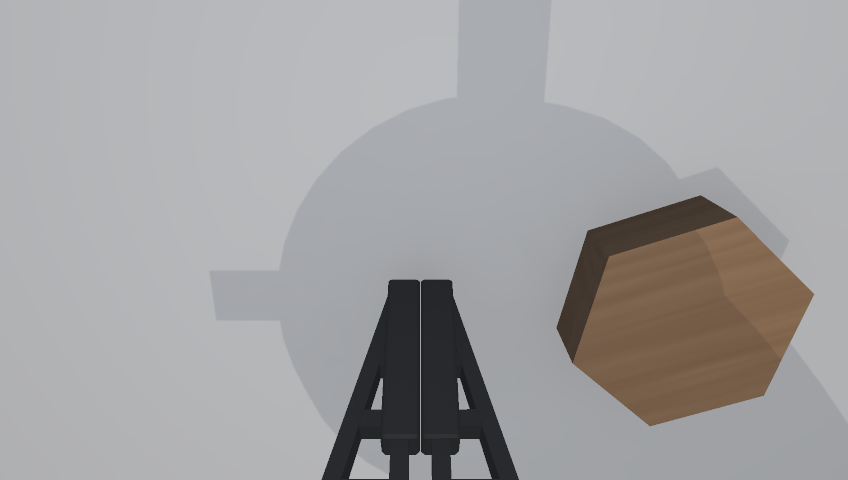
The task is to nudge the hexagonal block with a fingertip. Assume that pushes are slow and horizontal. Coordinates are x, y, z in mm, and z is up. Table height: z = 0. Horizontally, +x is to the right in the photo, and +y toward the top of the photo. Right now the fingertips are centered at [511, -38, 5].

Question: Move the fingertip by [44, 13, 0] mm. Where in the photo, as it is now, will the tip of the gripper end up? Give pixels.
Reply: [629, 231]

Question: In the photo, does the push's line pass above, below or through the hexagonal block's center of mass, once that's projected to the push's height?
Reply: Above it

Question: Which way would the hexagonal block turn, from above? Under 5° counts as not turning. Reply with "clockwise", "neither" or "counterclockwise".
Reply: clockwise
